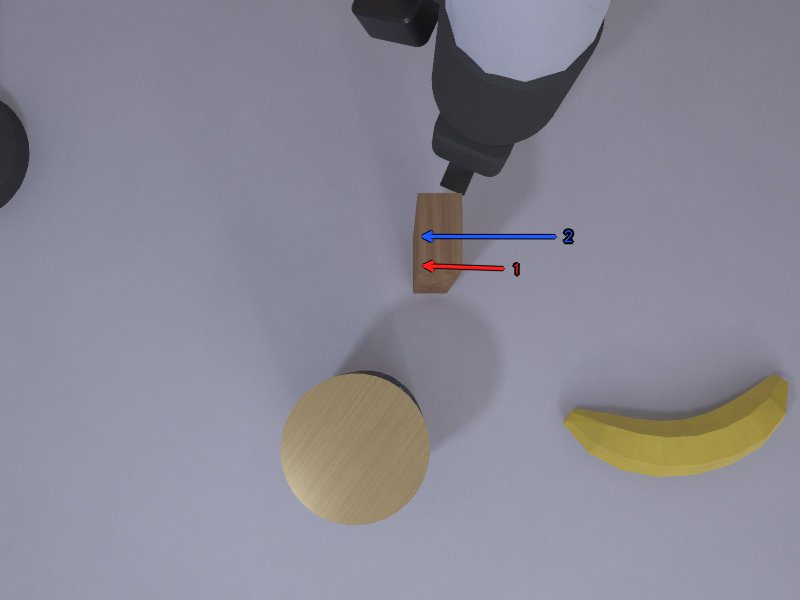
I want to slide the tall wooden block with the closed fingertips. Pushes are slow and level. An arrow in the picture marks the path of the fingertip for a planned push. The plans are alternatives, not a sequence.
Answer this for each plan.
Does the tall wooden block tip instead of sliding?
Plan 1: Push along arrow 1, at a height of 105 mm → Yes
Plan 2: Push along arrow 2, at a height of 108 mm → Yes
